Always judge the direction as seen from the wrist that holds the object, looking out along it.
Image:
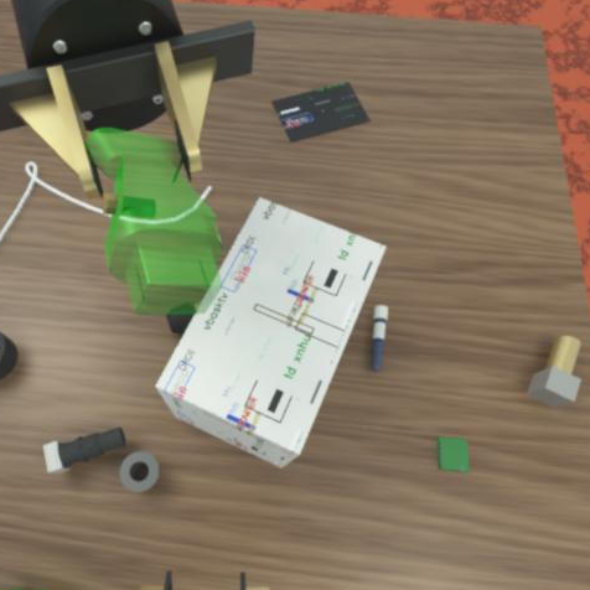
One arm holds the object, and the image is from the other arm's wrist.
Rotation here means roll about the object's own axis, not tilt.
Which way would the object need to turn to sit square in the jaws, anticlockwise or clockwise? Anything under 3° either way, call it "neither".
Clockwise
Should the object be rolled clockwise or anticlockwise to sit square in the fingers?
Clockwise
